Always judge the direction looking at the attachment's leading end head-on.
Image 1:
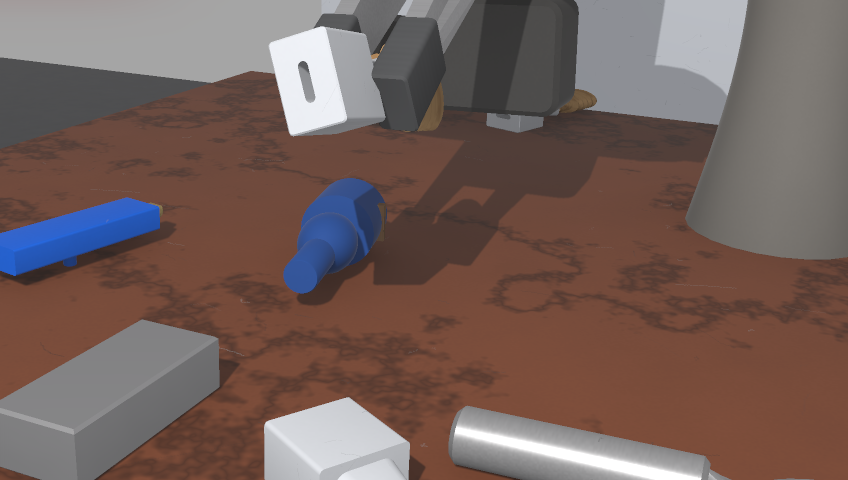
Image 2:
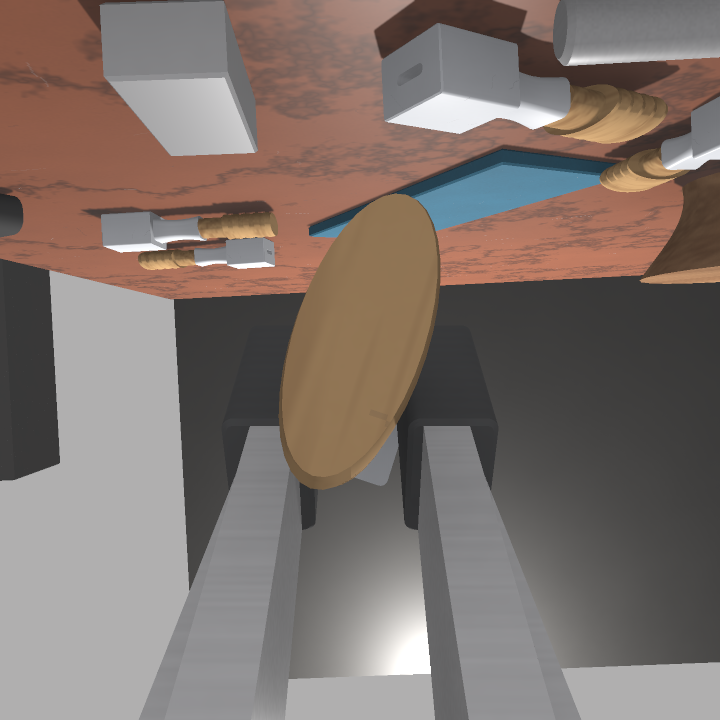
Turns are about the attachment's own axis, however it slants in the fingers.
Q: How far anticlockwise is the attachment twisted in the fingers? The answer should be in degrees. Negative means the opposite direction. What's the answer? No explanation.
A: +18.1
